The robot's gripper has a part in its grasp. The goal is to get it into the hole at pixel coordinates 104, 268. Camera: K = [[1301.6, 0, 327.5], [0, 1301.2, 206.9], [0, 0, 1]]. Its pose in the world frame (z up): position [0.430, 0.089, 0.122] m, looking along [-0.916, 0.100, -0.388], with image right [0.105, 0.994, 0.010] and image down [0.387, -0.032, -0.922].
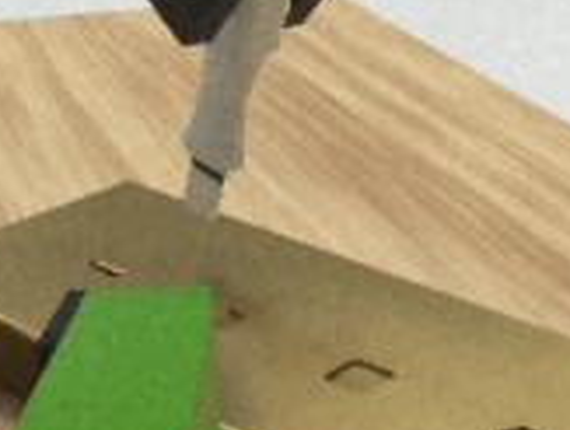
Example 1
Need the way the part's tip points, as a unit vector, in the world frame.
[-0.29, -0.18, -0.94]
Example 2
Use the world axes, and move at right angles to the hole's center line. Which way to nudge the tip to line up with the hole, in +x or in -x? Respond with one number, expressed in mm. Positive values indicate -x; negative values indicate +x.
-0.5
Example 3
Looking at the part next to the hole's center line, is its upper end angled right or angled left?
Right
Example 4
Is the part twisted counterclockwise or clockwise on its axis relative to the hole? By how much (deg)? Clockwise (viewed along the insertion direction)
Unclear from this view: probably between 19 degrees clockwise and 21 degrees counterclockwise. I'd look again from closer, or from another side.
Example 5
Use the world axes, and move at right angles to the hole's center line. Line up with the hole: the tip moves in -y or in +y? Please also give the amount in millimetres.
-y, 17.7 mm
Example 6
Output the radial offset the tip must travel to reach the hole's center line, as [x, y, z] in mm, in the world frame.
[0.5, -17.7, 0.0]
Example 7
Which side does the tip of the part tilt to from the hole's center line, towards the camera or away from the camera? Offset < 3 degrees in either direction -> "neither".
Away
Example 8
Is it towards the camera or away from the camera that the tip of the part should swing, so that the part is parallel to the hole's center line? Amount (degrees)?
Towards, 18 degrees
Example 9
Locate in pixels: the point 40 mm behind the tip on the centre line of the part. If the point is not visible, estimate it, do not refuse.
(236, 31)
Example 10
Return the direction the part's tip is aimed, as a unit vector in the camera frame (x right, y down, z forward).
[-0.22, 0.76, 0.62]
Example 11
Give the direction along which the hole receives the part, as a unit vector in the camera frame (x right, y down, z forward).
[-0.01, 0.92, 0.39]
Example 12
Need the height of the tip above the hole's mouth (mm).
10.3 mm
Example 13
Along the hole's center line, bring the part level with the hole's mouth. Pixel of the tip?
(200, 264)
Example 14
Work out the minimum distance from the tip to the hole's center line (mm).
17.7 mm
